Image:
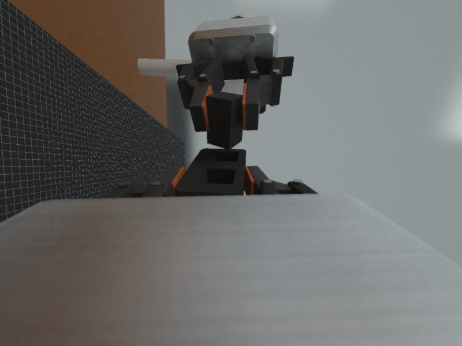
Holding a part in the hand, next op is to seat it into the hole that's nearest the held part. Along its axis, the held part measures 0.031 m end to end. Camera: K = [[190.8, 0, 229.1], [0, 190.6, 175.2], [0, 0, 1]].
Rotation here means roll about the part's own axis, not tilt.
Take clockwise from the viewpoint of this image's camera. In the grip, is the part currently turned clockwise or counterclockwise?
clockwise

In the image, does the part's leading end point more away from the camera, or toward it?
away

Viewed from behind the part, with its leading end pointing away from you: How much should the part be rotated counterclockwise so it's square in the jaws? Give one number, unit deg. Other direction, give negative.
25

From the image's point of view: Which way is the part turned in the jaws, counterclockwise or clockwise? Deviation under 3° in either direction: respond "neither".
clockwise
